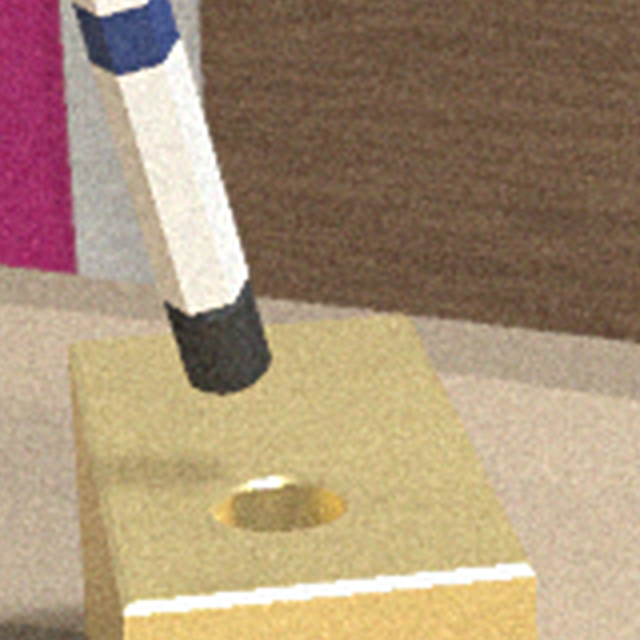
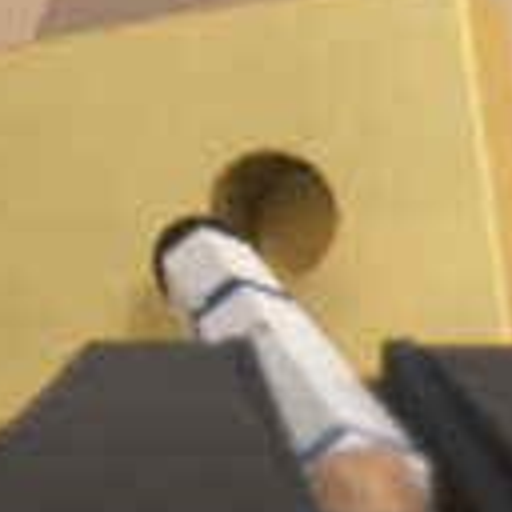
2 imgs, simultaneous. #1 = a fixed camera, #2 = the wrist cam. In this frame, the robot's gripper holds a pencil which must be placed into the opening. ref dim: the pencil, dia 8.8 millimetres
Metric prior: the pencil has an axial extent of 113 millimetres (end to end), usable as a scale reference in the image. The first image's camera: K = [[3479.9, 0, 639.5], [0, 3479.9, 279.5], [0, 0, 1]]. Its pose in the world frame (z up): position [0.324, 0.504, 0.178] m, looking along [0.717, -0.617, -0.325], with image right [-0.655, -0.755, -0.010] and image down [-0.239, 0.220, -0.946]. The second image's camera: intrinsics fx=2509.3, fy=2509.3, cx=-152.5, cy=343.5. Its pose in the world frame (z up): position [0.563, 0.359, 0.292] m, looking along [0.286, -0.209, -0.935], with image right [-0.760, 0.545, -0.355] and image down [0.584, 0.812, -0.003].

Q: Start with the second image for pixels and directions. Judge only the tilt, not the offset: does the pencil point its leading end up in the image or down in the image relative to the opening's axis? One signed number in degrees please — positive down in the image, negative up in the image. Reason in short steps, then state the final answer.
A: Leading end at [196, 258]
50 mm back along its center line: [255, 348]
If it were straight, that would be at [51, 235]
The difference has a component of 113.7 px down in the image
At about 13.01 px/mm, that's 113.7 / 13.01 = 8.7 mm
Its back end leans asin(8.7 / 50) = 10° that way, so its leading end points up in the image
Answer: -10
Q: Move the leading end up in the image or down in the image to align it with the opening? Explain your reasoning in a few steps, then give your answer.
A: Leading end at [196, 258], opening at [270, 216]
Gap along the axis ≈ 12.6 mm
Pushed straight in, it lands at [225, 262]
Its miss has a component of 44.8 px down in the image
Scale that way ≈ 9.96 px/mm
Offset = 44.8 / 9.96 = 4.5 mm
Answer: Up
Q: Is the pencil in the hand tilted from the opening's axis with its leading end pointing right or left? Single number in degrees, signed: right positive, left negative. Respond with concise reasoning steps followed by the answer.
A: Leading end at [196, 258]
50 mm back along its center line: [255, 348]
If it were straight, that would be at [51, 235]
The difference has a component of 194.3 px right
At about 12.72 px/mm, that's 194.3 / 12.72 = 15.3 mm
Its back end leans asin(15.3 / 50) = 18° that way, so its leading end points left
Answer: -18
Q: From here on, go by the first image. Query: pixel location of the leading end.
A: [231, 373]
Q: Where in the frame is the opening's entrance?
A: [280, 504]
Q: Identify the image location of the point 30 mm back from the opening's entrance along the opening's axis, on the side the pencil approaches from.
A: [267, 222]
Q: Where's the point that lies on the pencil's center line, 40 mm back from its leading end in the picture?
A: [134, 49]
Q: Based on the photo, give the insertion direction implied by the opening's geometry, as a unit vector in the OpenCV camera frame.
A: [0.01, 0.95, 0.32]
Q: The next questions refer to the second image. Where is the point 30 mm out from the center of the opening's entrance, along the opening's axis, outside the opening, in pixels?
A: [204, 199]
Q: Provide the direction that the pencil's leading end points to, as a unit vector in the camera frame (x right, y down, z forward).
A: [0.05, -0.17, 0.98]
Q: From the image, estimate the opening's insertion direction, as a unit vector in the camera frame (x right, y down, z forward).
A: [0.35, 0.00, 0.93]
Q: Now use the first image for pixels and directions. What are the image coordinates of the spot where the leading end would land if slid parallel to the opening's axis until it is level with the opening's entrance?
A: [236, 489]
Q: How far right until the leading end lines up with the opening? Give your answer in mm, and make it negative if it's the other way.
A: 4.4
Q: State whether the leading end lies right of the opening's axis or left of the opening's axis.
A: Left
